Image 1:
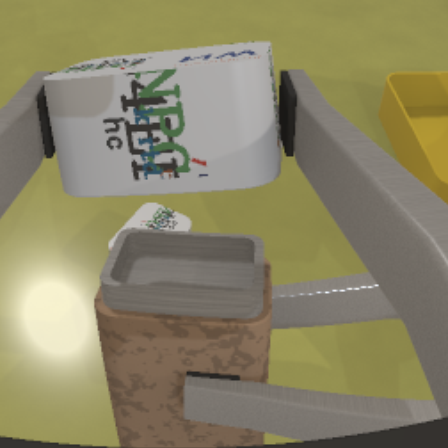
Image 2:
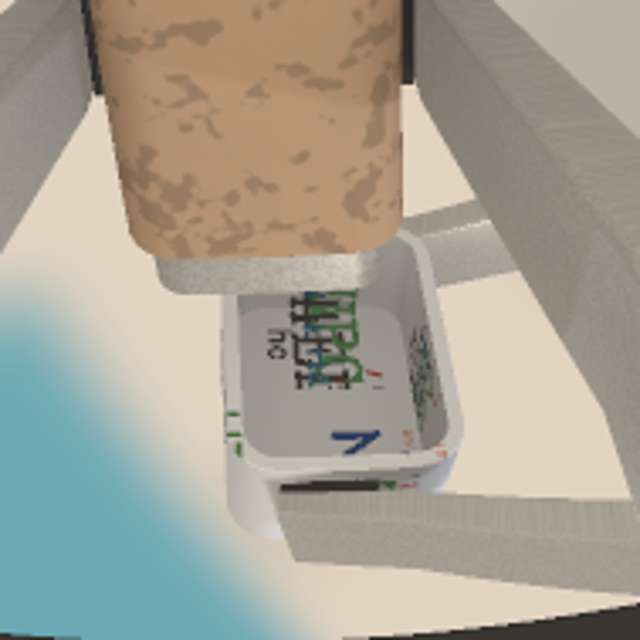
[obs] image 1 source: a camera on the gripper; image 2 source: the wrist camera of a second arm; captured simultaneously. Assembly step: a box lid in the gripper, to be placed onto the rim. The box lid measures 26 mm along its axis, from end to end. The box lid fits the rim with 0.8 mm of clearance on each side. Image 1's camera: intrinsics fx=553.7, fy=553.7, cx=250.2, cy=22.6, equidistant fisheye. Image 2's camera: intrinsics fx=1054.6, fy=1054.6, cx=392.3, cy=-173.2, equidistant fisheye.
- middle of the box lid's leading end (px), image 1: x=177, y=166
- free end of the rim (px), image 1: x=185, y=259
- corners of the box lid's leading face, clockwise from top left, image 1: x=52, y=198, x=104, y=150, x=283, y=136, x=280, y=186
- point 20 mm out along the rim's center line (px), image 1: x=183, y=196
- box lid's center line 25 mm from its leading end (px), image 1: x=162, y=63
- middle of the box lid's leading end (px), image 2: x=336, y=337
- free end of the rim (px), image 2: x=270, y=188
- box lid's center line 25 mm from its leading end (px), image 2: x=325, y=413
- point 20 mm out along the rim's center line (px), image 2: x=279, y=287
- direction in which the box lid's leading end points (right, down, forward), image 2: [0.11, -0.88, -0.46]
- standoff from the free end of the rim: 32.4 mm
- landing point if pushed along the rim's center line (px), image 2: x=327, y=186
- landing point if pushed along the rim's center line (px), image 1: x=181, y=276
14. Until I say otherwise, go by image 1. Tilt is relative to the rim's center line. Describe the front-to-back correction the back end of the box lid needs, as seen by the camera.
Leaning toward the camera
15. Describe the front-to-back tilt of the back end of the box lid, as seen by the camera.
Leaning away from the camera
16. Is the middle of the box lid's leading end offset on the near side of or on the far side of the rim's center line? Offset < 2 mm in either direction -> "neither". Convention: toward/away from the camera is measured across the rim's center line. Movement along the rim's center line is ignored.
near side
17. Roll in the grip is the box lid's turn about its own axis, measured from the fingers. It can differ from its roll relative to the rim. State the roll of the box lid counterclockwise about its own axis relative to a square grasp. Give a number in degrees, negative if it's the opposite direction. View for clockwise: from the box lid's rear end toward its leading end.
-9.7
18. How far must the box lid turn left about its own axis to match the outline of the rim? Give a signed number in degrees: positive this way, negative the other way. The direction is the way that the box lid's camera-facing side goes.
-2.6
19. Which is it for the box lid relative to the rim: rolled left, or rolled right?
left
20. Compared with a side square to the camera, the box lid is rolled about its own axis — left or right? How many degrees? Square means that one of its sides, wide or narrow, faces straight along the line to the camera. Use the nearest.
left, 14.3 deg
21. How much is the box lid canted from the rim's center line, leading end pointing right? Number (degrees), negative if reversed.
7.1
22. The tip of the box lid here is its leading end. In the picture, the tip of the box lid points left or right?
right
